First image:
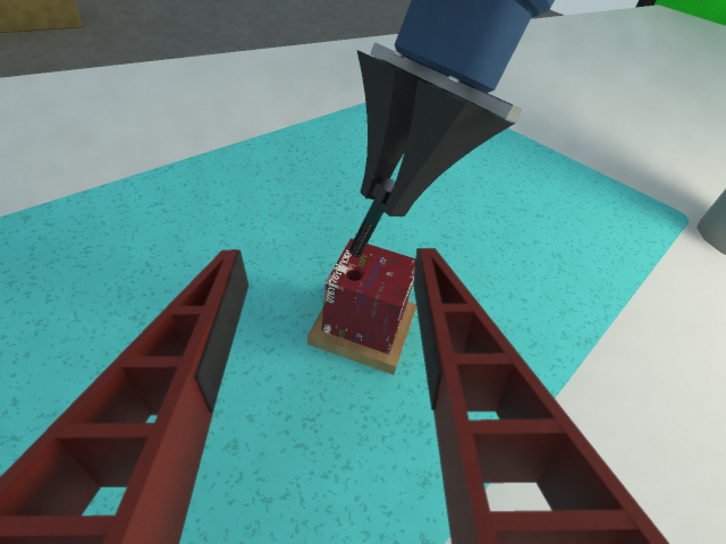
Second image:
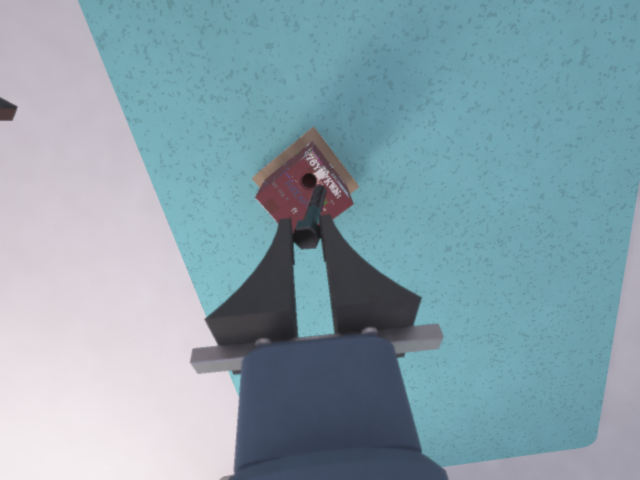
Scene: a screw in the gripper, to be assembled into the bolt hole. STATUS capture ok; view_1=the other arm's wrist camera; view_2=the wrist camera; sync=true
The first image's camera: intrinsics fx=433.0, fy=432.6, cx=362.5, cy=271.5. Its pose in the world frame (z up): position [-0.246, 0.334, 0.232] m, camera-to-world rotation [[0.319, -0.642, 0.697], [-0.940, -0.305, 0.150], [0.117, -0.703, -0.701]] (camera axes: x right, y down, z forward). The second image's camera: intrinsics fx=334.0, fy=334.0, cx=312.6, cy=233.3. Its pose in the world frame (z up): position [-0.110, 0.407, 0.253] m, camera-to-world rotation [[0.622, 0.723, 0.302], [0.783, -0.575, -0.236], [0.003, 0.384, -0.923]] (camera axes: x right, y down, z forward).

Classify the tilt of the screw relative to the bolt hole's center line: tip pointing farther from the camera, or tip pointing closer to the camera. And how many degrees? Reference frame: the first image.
0°
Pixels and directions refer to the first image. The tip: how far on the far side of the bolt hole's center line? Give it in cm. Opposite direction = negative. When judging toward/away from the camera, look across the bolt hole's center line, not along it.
0.7
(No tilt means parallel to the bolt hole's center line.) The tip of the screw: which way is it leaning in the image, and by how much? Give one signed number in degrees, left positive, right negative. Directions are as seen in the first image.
15°
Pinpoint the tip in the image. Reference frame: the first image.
[354, 252]
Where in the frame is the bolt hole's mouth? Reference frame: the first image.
[354, 273]
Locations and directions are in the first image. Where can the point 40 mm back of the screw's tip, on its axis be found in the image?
[382, 199]
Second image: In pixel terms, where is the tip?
[320, 190]
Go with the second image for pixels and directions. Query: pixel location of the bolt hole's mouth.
[309, 181]
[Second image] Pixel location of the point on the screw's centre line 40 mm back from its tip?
[308, 228]
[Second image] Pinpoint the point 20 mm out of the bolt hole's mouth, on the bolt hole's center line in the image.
[309, 189]
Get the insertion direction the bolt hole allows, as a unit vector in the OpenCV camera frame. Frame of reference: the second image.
[0.00, -0.38, 0.92]
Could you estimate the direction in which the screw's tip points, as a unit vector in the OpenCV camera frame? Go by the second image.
[0.15, -0.56, 0.82]
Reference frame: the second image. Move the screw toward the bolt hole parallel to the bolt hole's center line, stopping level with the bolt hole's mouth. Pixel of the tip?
[319, 186]
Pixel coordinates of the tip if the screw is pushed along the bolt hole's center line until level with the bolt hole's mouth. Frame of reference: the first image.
[352, 265]
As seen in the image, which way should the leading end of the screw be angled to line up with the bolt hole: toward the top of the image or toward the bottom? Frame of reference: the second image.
bottom
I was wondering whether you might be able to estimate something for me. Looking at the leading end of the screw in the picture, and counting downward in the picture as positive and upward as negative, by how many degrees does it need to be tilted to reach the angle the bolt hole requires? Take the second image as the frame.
+11°
